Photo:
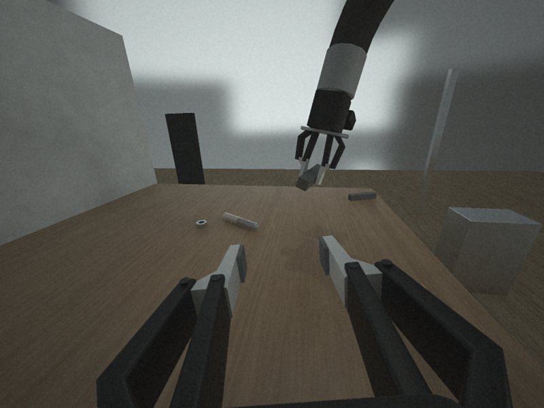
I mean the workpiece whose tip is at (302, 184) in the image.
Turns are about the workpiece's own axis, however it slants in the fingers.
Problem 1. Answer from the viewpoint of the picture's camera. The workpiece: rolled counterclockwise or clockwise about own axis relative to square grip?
Clockwise

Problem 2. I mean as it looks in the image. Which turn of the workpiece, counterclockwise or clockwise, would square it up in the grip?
Counterclockwise
